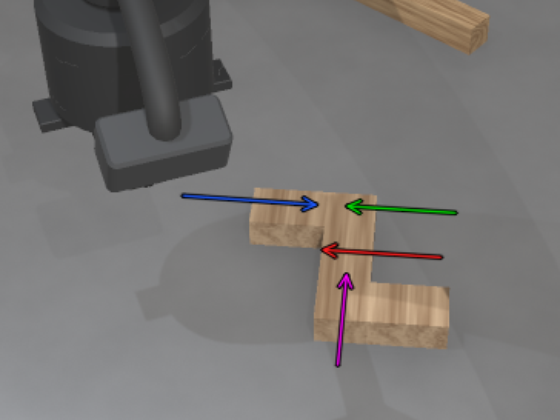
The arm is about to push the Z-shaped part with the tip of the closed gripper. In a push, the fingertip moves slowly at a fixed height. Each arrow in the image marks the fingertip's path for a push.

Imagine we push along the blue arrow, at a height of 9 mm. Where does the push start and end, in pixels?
From [183, 195] to [315, 204]

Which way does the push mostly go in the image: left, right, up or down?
right

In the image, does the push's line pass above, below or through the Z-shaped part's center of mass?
Above it

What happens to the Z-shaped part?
It slides, and turns clockwise by about 25° (seen from above).
